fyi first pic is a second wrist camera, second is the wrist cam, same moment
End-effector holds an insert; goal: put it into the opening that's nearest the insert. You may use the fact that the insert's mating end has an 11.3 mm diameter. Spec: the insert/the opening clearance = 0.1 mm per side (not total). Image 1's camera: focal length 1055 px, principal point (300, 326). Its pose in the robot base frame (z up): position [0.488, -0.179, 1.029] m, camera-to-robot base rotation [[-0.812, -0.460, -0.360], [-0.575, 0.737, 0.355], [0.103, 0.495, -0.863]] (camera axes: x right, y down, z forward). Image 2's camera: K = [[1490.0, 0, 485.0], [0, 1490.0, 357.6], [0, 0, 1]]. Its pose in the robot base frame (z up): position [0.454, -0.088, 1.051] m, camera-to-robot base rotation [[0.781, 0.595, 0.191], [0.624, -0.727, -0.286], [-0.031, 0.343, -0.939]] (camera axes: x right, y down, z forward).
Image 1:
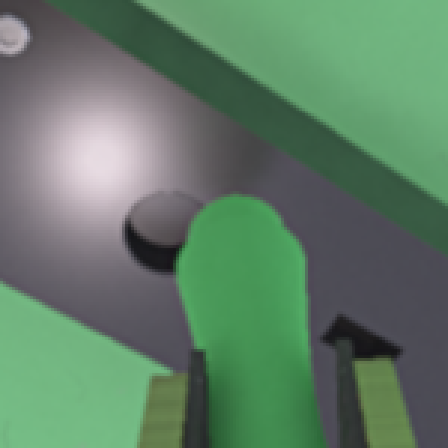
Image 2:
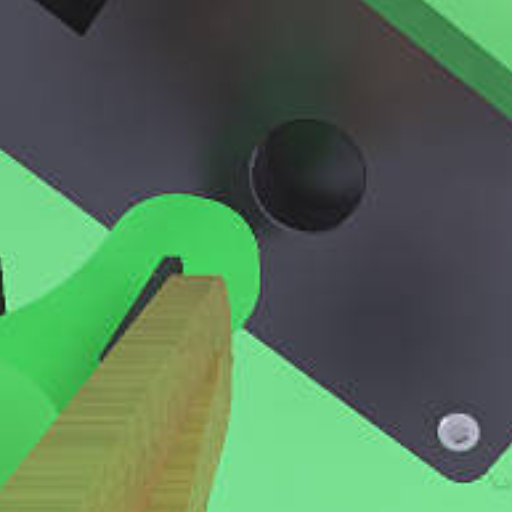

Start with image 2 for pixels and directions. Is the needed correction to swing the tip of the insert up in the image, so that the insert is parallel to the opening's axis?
yes
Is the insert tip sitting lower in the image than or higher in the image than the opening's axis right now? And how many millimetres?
lower, 4.8 mm
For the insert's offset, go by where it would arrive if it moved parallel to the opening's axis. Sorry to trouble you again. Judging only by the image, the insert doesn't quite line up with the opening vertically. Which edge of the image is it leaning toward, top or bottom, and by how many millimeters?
Bottom, 4.8 mm
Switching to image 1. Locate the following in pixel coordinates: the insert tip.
(235, 231)
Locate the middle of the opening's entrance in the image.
(169, 235)
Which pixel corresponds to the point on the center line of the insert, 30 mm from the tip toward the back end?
(258, 386)
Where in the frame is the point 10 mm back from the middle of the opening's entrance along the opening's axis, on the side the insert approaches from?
(168, 269)
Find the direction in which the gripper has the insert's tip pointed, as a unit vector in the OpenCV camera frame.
[-0.12, -0.57, 0.82]
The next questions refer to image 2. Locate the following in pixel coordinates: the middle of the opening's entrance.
(307, 177)
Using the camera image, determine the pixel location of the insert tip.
(204, 253)
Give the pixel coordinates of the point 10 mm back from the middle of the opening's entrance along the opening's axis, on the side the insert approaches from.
(293, 202)
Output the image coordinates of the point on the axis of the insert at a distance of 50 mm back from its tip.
(23, 405)
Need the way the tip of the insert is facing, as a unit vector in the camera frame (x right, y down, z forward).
[0.05, -0.26, 0.96]
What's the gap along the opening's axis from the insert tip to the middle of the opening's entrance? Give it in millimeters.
11.4 mm
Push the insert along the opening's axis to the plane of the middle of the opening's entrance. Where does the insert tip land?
(227, 222)
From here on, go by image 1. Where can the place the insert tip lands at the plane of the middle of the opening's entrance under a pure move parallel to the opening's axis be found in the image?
(231, 194)
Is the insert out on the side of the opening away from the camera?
No
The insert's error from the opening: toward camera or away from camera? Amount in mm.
Toward camera, 5.3 mm.
